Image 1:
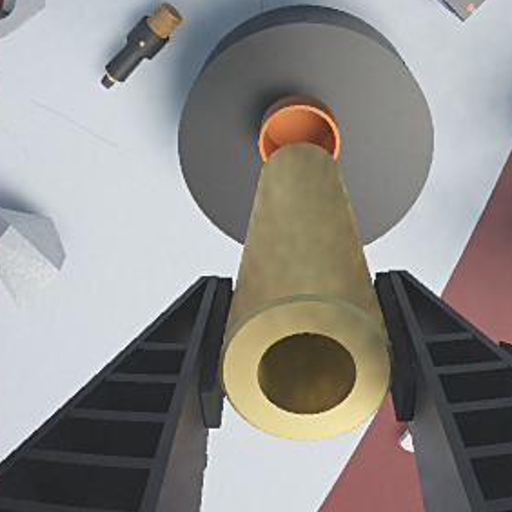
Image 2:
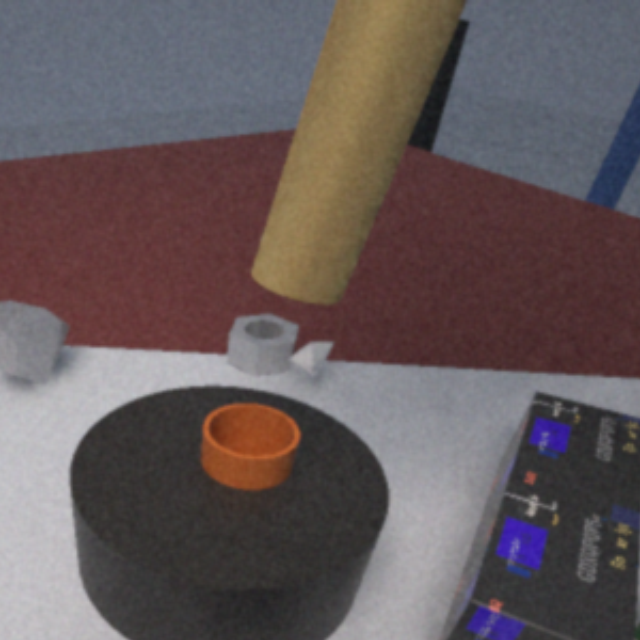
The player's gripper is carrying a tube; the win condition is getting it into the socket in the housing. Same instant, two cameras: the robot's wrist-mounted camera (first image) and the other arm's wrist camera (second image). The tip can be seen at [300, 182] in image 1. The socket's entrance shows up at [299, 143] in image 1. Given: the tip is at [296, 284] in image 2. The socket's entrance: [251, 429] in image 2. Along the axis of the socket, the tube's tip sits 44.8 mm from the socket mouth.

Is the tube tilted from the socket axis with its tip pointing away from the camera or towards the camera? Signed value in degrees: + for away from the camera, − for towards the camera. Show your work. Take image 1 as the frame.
If it were straight, the tube would be seen about 26° from end-on
It's seen about 15° from end-on
Its tail end leans 26 - 15 = 11° towards the camera, so its tip points away from the camera
Answer: 11
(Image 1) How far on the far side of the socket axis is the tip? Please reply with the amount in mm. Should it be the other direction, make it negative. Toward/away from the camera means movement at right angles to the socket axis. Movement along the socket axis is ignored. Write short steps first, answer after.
Image 1: tip at [300, 182], socket at [299, 143]
Image 2: tip at [296, 284], socket at [251, 429]
Let g be the gap along the axis, d the offset away from image 1's camera, and s the offset to the right in image 1
s ≈ 0.0 mm
In image 1 it looks 11.3 mm out along the axis: 0.38 g + 0.92 d = 11.3
In image 2 it looks 38.3 mm out along the axis: 0.82 g - 0.24 d - 0.52 s = 38.3
Solving: g = 44.9 mm, d = -6.3 mm
Answer: -6.3
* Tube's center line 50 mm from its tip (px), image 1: [302, 242]
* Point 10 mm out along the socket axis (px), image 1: [299, 154]
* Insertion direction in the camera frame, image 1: [-0.03, -0.37, 0.93]
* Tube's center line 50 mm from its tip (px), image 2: [385, 42]
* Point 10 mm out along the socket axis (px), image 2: [255, 402]
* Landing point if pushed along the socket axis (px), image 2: [270, 427]
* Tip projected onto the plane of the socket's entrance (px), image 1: [299, 127]
